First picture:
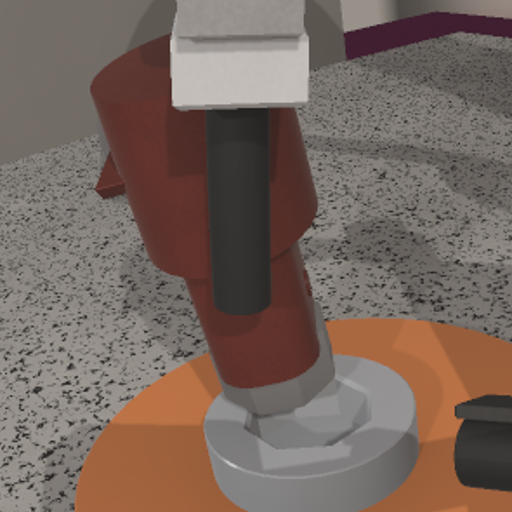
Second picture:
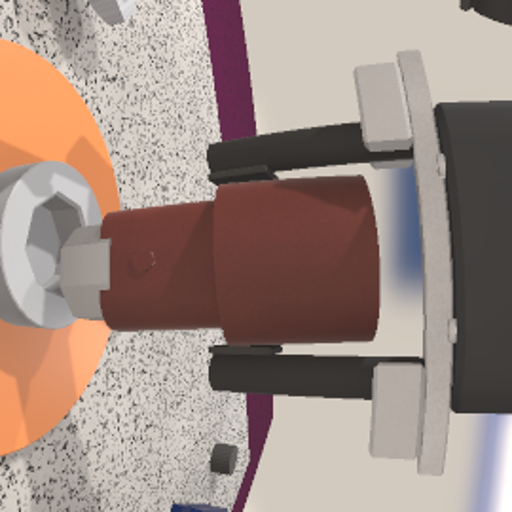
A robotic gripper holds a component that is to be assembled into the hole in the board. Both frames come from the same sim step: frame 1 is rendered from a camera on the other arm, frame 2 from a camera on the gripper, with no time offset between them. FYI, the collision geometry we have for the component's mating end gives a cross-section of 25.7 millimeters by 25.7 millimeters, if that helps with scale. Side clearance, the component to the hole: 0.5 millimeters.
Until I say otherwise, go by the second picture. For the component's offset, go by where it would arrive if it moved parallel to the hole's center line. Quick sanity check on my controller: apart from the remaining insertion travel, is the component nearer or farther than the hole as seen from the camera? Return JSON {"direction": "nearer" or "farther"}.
{"direction": "farther"}
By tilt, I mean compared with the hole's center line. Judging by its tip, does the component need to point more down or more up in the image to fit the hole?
up
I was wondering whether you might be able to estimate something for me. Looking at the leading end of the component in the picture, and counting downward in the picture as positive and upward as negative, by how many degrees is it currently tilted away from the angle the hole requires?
+5°
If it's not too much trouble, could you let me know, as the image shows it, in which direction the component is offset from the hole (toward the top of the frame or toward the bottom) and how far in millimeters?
Toward the bottom of the frame, 8.8 mm
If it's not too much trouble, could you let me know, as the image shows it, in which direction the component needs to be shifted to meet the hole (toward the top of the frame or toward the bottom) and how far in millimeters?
Toward the top of the frame, 8.8 mm
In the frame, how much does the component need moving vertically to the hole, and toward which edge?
8.8 mm, toward the top edge
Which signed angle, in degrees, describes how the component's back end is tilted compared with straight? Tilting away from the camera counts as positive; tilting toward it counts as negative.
+7°
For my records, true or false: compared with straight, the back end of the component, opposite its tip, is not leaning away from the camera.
False
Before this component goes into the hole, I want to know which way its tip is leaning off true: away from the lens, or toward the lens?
Toward the lens
